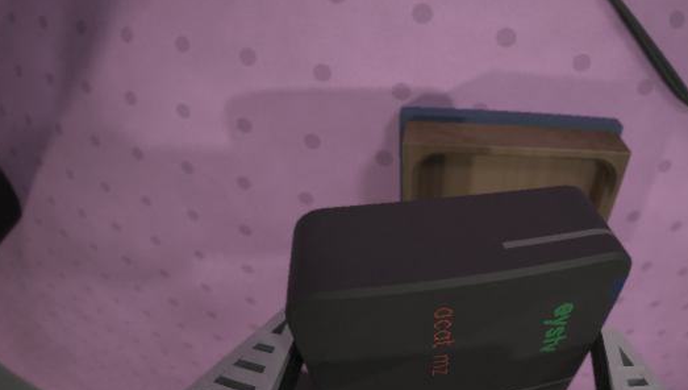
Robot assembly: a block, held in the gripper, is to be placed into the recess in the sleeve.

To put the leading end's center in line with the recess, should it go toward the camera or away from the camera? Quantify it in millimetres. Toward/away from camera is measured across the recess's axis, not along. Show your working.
Leading end at (444, 296), recess at (507, 237)
Gap along the axis ≈ 38.6 mm
Pushed straight in, it lands at (442, 195)
Its miss has a component of 49.2 px toward the camera
Scale that way ≈ 2.38 px/mm
Offset = 49.2 / 2.38 = 20.7 mm
So: Away, 20.7 mm
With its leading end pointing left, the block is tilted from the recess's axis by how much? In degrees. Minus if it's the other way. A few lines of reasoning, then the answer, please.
Leading end at (444, 296)
20 mm back along its center line: (463, 370)
If it were straight, that would be at (445, 371)
The difference has a component of 18.0 px right
At about 4.96 px/mm, that's 18.0 / 4.96 = 3.6 mm
Its back end leans asin(3.6 / 20) = 10° that way, so its leading end points left
So: 10
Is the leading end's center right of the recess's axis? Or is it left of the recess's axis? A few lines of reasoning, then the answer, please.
Leading end at (444, 296), recess at (507, 237)
Gap along the axis ≈ 38.6 mm
Pushed straight in, it lands at (442, 195)
Its miss has a component of 60.0 px left
Scale that way ≈ 3.15 px/mm
Offset = 60.0 / 3.15 = 19.0 mm
So: Left
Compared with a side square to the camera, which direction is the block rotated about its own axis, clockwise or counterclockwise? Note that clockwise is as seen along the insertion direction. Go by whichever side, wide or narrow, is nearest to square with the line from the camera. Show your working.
Across its leading end, its midline runs from (319, 308) to (557, 277)
Square to the camera, that would run from (325, 322) to (560, 263)
So it's rolled about 11° clockwise
So: Clockwise
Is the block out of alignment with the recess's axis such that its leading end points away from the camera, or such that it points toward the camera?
Toward
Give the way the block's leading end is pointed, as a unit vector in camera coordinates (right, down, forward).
[-0.19, -0.54, 0.82]
